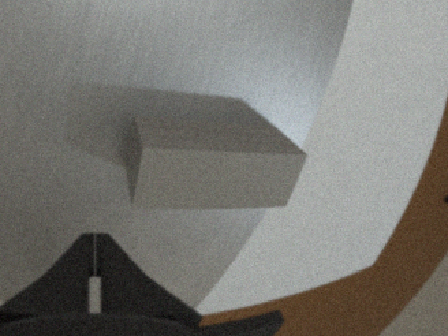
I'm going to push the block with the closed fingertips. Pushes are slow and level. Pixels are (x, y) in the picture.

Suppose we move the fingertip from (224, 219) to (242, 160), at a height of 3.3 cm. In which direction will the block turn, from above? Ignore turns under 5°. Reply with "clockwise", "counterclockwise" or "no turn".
counterclockwise

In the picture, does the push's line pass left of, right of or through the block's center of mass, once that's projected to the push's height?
Right of it
